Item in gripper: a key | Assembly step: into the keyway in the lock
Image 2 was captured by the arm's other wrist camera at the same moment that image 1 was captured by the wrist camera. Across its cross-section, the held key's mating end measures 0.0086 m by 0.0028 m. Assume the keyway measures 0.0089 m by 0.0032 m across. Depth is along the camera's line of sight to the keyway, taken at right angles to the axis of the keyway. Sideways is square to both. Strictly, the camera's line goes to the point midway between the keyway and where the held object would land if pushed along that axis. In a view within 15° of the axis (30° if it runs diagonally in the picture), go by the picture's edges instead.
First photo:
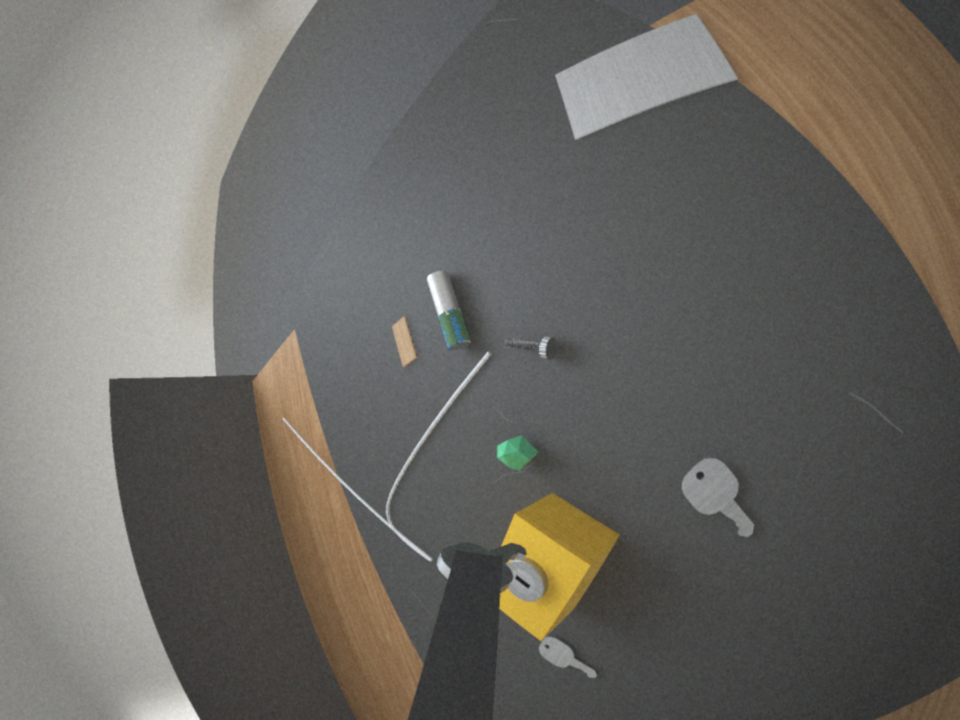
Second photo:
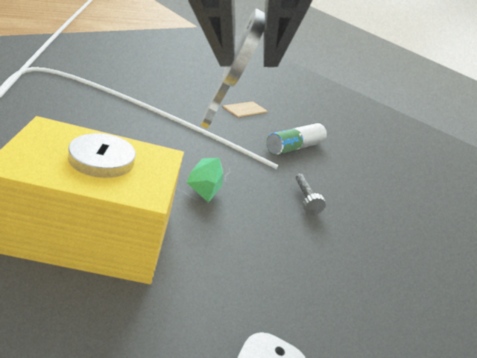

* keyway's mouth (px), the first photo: [522, 581]
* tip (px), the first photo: [521, 549]
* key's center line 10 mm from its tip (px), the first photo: [508, 555]
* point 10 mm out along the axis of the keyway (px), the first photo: [510, 591]
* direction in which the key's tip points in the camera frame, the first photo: [0.58, 0.20, 0.79]
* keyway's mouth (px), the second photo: [102, 149]
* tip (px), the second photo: [203, 125]
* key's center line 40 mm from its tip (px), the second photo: [257, 22]
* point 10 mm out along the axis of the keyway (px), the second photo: [105, 125]
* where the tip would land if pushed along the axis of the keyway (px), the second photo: [193, 170]
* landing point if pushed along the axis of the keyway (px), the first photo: [547, 532]

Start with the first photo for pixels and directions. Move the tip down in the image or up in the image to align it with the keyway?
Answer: down

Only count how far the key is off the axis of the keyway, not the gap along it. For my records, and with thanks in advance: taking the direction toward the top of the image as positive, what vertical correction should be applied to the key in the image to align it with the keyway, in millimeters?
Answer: -12.4 mm

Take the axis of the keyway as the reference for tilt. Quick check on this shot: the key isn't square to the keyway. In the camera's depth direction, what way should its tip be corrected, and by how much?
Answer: Toward the camera, 12°

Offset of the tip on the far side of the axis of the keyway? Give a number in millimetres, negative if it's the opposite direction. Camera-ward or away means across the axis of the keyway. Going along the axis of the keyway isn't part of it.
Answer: -32.0

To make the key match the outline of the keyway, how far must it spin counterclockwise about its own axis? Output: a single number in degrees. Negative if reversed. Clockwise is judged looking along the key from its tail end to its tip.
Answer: 0

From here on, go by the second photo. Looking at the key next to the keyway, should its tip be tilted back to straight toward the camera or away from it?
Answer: Its tip should be tilted back toward the camera.

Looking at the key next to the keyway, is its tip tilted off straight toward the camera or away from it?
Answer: Its tip is tilted off away from the camera.

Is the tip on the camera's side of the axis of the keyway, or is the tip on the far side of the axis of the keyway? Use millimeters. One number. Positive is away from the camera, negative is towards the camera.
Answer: -4.0
